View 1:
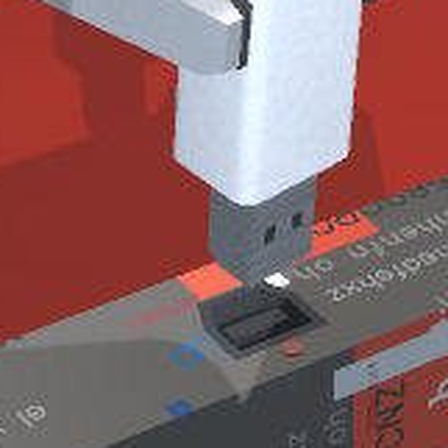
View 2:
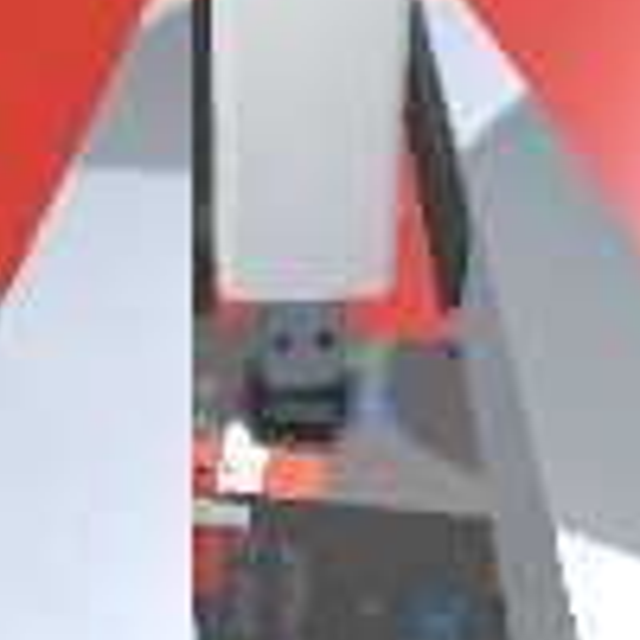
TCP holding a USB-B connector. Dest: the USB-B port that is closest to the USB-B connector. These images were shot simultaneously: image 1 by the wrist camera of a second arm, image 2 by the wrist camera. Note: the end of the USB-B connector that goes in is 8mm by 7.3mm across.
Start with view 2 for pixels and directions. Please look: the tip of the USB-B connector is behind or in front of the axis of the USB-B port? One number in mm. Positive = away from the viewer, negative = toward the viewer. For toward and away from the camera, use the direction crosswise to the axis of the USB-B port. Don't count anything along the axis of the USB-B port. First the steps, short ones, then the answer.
View 2: tip at (300, 357), USB-B port at (299, 405)
View 1: tip at (254, 254), USB-B port at (256, 316)
Let g be the gap along the axis, d the offset away from view 2's camera, and s the offset to the right in view 2
s ≈ 0.0 mm
In view 2 it looks 4.2 mm out along the axis: 0.6 g + 0.8 d = 4.2
In view 1 it looks 6.0 mm out along the axis: 0.8 g - 0.47 d - 0.36 s = 6.0
Solving: g = 7.3 mm, d = -0.3 mm
Answer: -0.3

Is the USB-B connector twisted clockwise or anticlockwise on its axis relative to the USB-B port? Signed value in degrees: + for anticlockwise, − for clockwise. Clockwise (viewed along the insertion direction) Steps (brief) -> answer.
Across its tip, its midline runs from (254, 358) to (346, 355)
Matched to the USB-B port, that would run from (254, 352) to (346, 361)
So it's rolled about 10° anticlockwise
Answer: 10

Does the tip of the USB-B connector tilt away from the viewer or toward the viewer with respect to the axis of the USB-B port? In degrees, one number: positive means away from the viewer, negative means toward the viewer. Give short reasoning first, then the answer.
If it were straight, the USB-B connector would be seen about 38° from end-on
It's seen about 44° from end-on
Its back end leans 44 - 38 = 6° away from the viewer, so its tip points toward the viewer
Answer: -6
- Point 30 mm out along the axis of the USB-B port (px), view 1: (253, 57)
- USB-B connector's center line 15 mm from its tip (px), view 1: (263, 132)
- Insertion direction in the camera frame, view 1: [-0.06, 0.87, 0.50]
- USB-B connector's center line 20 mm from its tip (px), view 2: (304, 183)
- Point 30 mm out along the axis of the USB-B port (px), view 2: (306, 175)
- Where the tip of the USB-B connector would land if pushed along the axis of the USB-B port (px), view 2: (298, 407)
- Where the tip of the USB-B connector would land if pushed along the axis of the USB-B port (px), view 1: (255, 315)

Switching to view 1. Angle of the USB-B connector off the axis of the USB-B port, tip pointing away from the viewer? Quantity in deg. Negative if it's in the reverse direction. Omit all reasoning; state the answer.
4

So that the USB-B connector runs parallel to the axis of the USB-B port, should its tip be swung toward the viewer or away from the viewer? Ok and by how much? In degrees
4 degrees toward
